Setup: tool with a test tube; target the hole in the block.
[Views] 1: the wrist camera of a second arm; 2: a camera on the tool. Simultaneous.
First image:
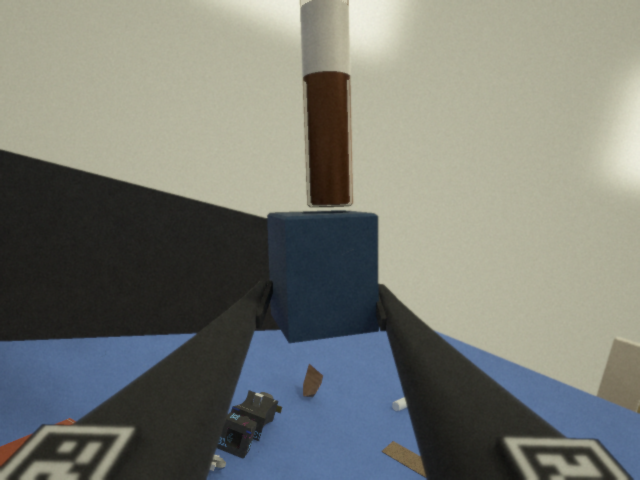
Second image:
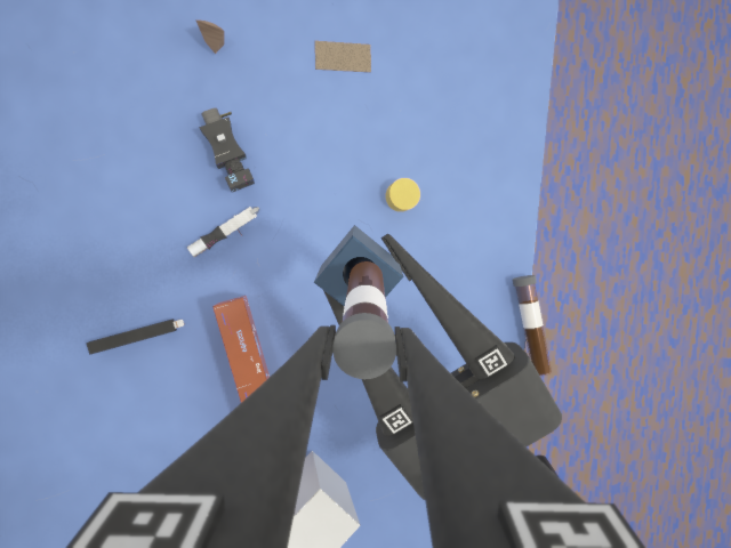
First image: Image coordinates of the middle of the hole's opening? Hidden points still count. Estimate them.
(325, 212)
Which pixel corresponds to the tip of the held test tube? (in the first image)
(330, 206)
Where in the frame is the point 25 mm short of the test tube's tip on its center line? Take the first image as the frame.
(328, 142)
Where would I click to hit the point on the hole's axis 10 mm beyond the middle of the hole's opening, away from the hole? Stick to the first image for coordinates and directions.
(324, 187)
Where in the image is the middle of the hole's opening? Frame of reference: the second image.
(360, 274)
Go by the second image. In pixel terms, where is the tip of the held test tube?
(366, 277)
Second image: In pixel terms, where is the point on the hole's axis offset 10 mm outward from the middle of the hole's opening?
(360, 278)
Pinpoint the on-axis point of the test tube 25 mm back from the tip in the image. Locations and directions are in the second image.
(365, 289)
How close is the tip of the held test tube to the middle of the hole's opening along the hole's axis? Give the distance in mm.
2 mm
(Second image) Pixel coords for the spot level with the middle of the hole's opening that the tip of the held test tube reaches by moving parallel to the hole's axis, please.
(366, 276)
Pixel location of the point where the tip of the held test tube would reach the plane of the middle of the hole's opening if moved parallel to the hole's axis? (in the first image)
(330, 212)
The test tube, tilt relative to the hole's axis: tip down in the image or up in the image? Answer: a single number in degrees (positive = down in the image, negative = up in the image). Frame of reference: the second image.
-1
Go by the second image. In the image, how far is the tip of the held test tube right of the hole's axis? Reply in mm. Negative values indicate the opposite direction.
3
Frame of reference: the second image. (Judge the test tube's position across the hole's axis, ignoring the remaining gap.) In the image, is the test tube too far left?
No
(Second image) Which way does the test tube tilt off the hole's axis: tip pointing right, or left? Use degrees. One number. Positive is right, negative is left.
0
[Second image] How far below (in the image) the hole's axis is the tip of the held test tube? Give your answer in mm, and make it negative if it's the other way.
1
